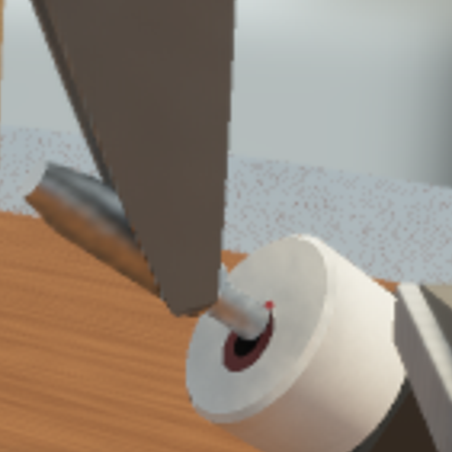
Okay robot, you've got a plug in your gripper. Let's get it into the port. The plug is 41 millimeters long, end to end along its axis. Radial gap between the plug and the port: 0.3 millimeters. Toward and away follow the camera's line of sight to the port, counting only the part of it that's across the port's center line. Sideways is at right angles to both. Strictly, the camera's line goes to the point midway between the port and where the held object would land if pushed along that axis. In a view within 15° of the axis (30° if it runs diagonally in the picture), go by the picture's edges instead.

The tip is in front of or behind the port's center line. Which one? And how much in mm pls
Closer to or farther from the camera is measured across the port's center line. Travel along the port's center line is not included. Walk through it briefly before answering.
Tip at [259, 325], port at [247, 339]
Gap along the axis ≈ 1.6 mm
Pushed straight in, it lands at [267, 330]
Its miss has a component of 11.3 px toward the viewer
Scale that way ≈ 3.65 px/mm
Offset = 11.3 / 3.65 = 3.1 mm
Answer: in front, 3.1 mm
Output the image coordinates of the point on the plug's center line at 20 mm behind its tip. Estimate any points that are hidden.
[157, 258]
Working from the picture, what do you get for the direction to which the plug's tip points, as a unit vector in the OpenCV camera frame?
[0.74, 0.45, 0.50]
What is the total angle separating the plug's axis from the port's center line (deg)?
0 deg
